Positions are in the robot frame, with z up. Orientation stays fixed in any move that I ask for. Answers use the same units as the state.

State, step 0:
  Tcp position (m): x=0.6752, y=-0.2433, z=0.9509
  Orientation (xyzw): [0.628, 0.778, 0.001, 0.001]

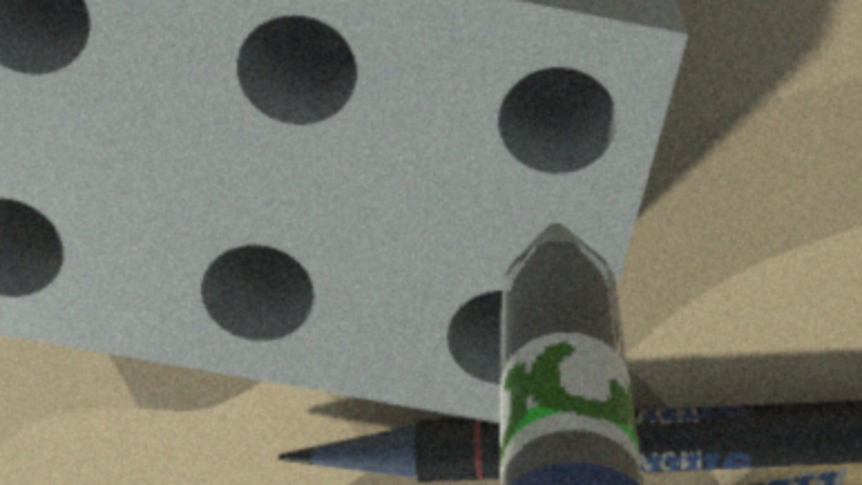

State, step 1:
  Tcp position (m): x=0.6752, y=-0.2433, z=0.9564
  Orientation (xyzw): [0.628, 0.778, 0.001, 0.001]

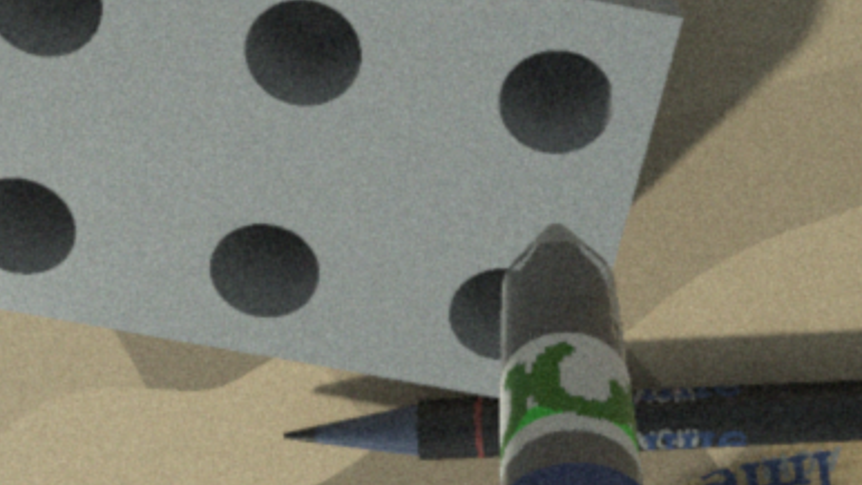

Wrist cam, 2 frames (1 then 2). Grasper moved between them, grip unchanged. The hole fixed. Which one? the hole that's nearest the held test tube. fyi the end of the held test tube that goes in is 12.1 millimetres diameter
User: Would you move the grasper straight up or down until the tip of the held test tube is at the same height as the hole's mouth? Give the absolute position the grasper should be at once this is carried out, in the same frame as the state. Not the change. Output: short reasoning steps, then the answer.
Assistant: Now at x=0.6752, y=-0.2433, z=0.9564
Move by x=0.0000, y=0.0000, z=-0.0349
x: 0.6752 + 0.0000 = 0.6752
y: -0.2433 + 0.0000 = -0.2433
z: 0.9564 - 0.0349 = 0.9215
Final answer: x=0.6752, y=-0.2433, z=0.9215
